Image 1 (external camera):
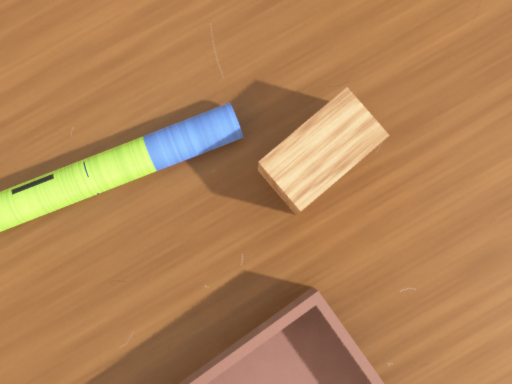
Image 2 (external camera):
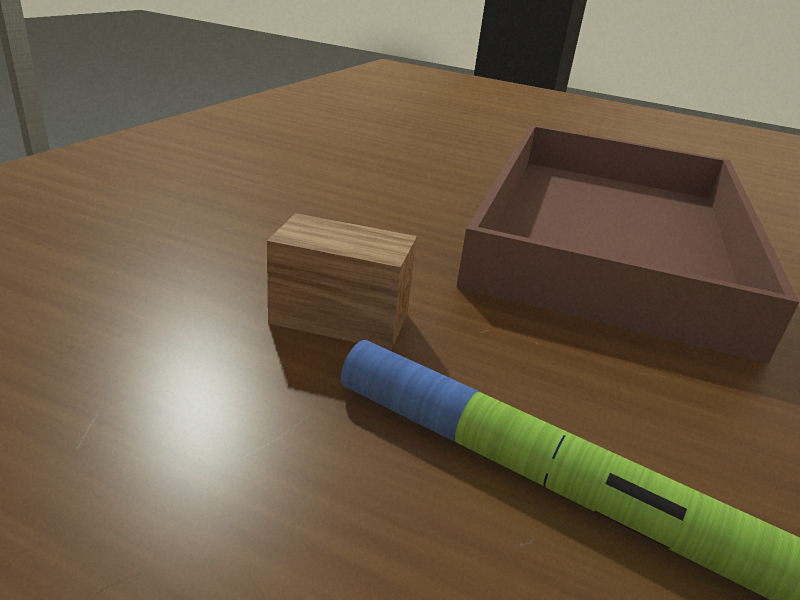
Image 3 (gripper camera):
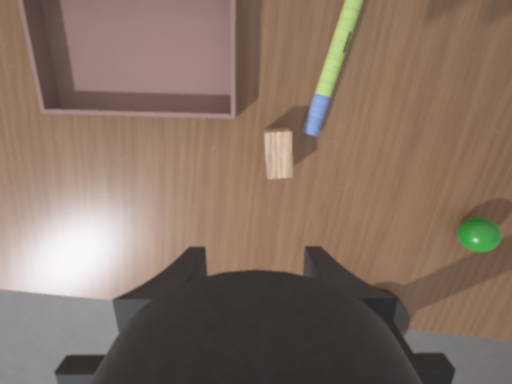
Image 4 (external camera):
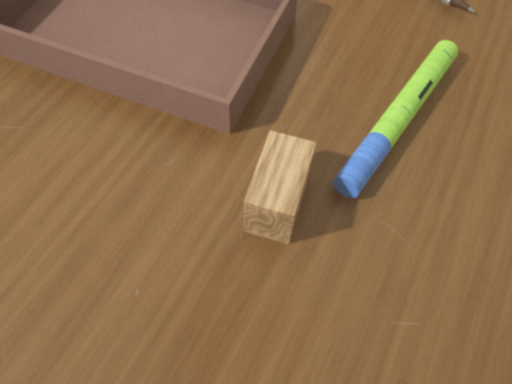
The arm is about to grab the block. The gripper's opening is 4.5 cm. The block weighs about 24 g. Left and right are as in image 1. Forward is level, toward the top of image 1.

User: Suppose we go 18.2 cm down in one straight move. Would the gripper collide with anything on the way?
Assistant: Yes.
